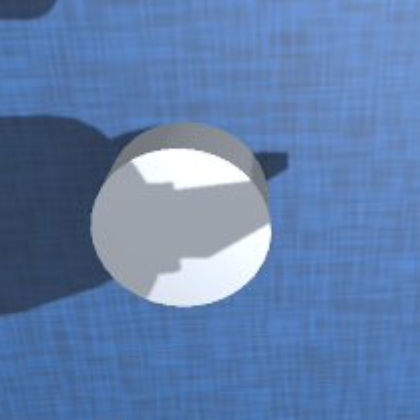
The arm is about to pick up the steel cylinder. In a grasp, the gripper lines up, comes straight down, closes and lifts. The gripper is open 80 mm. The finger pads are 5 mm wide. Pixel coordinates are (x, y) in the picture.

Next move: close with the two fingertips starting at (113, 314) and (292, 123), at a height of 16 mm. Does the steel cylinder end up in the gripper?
Yes.
